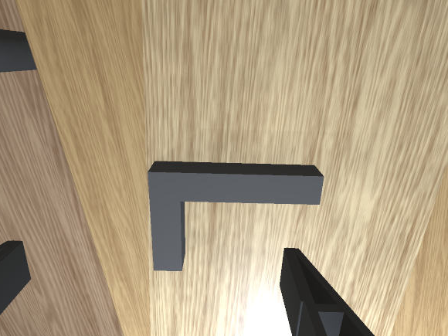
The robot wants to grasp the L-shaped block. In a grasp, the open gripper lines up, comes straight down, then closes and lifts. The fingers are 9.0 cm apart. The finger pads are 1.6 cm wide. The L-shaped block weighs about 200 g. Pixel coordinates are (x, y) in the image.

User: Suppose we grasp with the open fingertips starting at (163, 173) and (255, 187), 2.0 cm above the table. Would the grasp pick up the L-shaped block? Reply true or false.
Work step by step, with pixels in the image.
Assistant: Way in: a finger hits the L-shaped block at (258, 183).
Answer: false
